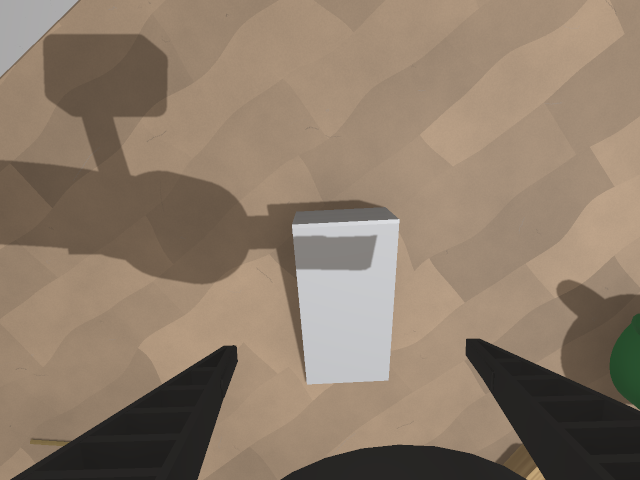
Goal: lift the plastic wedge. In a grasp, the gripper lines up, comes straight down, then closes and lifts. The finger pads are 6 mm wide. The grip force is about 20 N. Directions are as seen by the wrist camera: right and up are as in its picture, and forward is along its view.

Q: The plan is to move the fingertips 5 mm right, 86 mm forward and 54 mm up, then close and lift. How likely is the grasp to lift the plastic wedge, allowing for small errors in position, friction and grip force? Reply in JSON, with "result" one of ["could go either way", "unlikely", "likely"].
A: {"result": "likely"}

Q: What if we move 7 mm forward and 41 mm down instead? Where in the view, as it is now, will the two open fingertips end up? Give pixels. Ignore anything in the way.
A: (241, 458) and (458, 452)

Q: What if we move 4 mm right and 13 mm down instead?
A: (249, 390) and (477, 384)

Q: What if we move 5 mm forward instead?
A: (240, 349) and (460, 343)

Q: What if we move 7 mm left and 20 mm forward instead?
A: (229, 339) and (429, 333)
